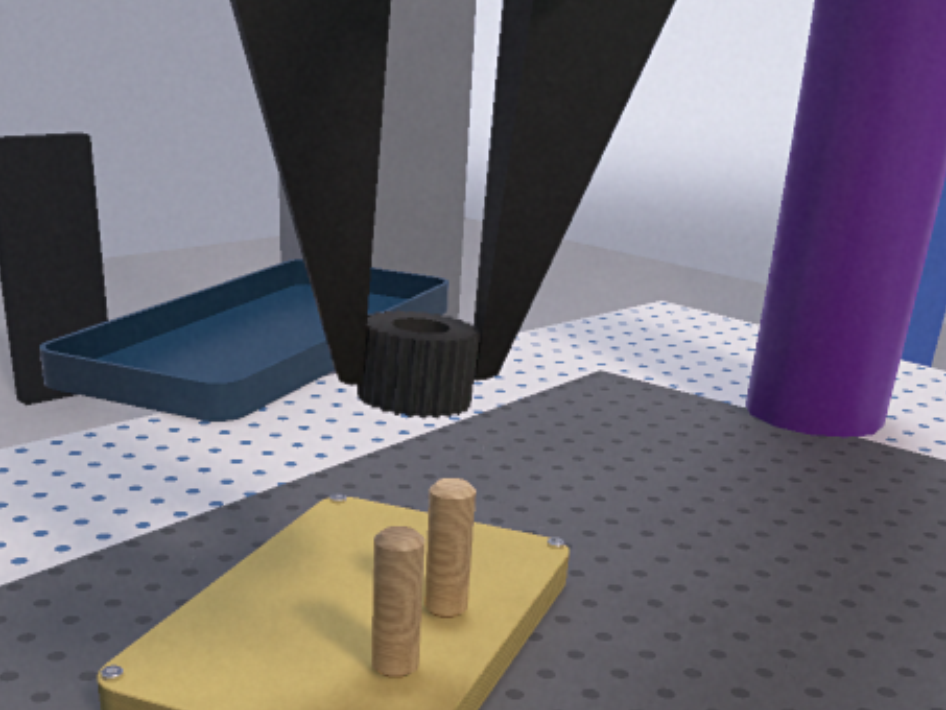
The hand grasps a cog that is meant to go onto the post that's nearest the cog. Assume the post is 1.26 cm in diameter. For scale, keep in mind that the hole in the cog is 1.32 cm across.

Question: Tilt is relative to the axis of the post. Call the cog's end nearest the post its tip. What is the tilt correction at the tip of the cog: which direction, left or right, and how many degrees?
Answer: Right, 3°
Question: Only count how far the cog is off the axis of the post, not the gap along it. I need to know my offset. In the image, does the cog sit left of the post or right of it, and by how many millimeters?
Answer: Right of it, 2.2 mm
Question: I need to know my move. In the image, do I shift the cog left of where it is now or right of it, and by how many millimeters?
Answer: Left of it, 2.2 mm
